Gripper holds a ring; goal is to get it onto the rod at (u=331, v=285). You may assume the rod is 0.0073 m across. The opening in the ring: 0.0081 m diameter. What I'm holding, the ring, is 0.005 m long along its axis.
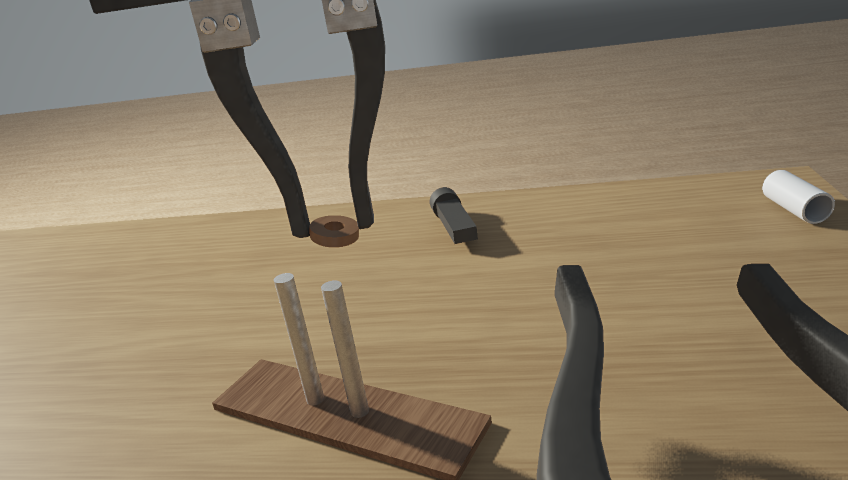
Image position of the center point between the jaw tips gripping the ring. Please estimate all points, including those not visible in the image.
[334, 229]
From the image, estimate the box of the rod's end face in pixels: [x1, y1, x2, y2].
[321, 280, 341, 291]
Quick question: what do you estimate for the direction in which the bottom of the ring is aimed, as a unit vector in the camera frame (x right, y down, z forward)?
[-0.06, 0.89, 0.46]
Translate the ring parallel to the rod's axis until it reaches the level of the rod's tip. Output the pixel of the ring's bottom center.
[335, 241]
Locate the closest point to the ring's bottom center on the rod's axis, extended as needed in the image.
[329, 279]
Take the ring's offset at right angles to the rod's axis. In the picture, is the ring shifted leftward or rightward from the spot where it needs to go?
It's shifted rightward.
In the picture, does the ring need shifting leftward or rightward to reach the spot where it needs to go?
It needs shifting leftward.
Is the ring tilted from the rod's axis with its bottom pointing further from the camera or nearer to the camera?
further
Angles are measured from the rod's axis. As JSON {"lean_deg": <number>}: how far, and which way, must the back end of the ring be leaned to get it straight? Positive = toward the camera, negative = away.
{"lean_deg": -4}
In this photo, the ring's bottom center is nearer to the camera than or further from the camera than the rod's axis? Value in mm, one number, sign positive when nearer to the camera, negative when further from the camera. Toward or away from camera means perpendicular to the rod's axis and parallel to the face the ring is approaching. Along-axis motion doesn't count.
-36
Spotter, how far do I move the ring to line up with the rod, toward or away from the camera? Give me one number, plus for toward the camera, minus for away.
+36 mm
